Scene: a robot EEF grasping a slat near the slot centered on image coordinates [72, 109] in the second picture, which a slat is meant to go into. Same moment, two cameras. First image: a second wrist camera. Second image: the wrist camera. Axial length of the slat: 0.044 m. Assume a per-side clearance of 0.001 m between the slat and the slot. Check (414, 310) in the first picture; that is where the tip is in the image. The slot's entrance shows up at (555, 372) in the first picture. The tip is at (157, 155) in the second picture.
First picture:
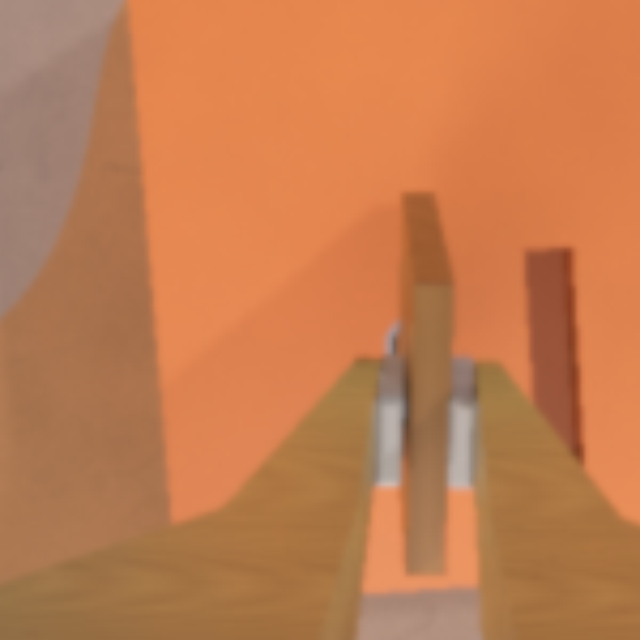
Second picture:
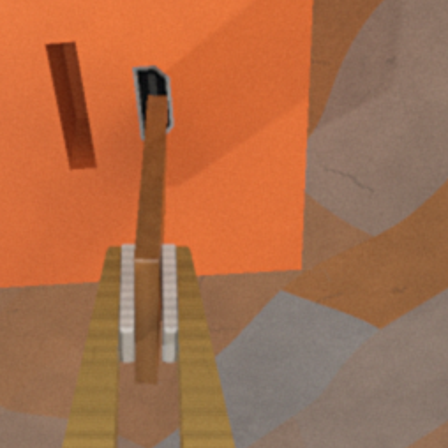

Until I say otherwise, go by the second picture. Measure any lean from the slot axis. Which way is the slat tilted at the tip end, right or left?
Right

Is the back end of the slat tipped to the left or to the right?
left

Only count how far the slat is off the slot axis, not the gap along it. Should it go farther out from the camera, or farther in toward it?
Farther in toward the camera, 6.0 mm.

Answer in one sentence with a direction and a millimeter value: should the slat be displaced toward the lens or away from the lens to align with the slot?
It should be displaced 6.0 mm toward the lens.

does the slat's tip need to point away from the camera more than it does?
no

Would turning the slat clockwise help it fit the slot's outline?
No.

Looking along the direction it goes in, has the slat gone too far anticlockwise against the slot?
No

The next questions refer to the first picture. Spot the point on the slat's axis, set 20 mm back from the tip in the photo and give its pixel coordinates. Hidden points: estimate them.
(420, 358)

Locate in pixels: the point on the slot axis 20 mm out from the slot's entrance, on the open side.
(568, 417)

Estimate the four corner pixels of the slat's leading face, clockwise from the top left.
(402, 191), (434, 192), (426, 425), (395, 425)

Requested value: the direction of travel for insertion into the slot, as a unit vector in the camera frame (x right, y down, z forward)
[-0.04, -0.13, 0.99]

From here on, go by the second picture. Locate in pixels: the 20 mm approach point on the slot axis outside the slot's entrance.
(63, 176)

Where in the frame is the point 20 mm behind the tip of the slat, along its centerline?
(153, 222)

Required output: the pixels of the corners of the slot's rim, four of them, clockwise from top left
(44, 44), (75, 41), (97, 167), (70, 169)

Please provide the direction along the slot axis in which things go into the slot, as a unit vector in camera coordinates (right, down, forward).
[0.01, -0.67, 0.75]

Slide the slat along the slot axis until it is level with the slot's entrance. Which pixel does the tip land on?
(157, 142)

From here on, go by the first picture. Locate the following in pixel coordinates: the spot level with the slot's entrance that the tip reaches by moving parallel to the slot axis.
(414, 302)
